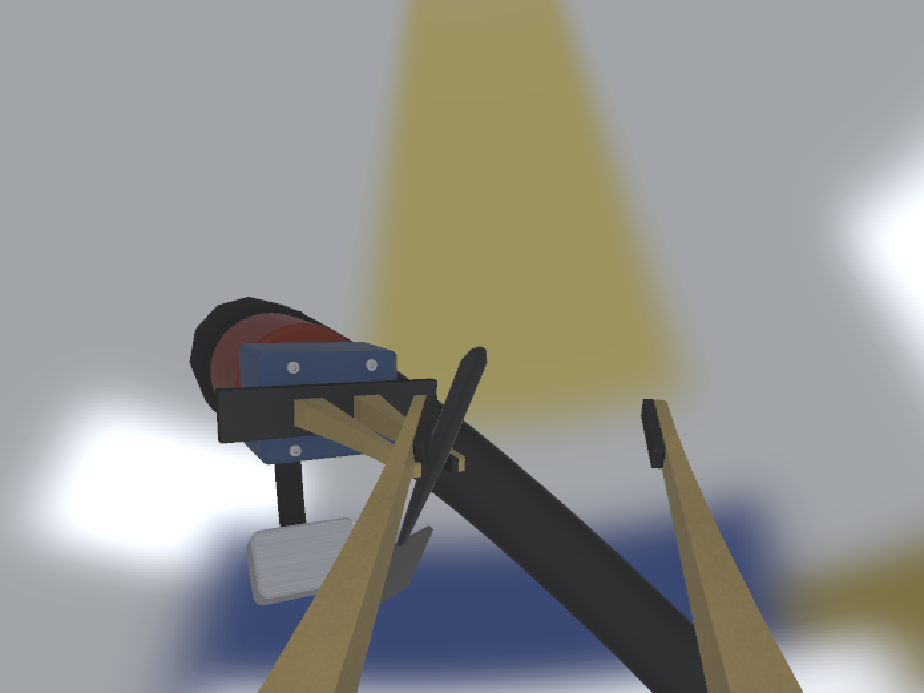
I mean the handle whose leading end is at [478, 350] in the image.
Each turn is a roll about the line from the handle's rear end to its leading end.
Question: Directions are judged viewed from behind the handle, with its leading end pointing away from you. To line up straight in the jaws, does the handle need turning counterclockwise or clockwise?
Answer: counterclockwise
